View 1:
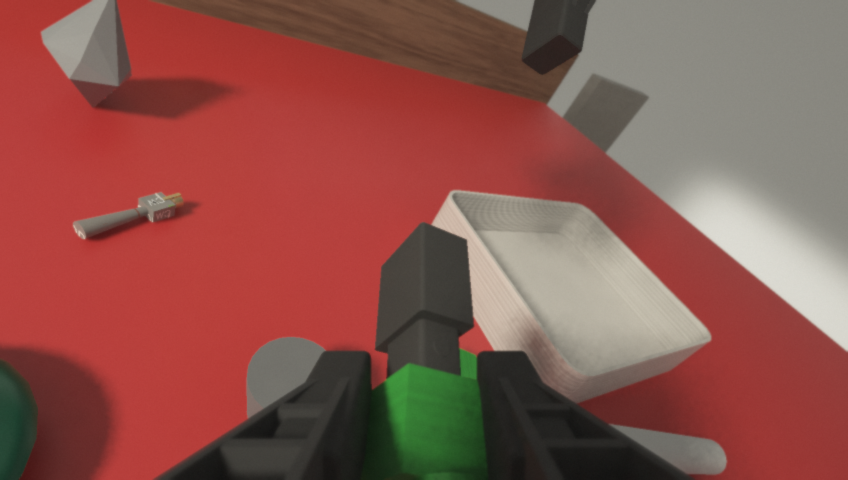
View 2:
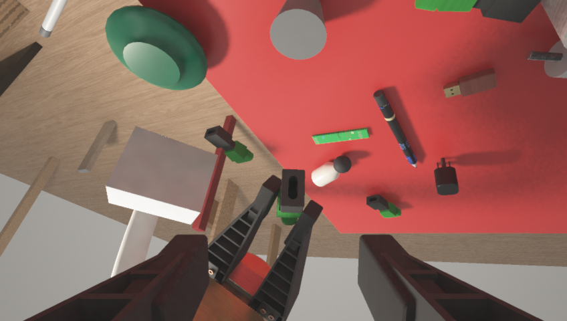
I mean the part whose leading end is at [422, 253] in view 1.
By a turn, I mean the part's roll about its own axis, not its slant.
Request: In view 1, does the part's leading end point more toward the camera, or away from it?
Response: away
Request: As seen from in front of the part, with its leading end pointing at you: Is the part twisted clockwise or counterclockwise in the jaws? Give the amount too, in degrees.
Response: 31 degrees counterclockwise
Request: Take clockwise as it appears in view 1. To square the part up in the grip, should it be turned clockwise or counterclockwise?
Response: counterclockwise
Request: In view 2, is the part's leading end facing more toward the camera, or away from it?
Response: toward
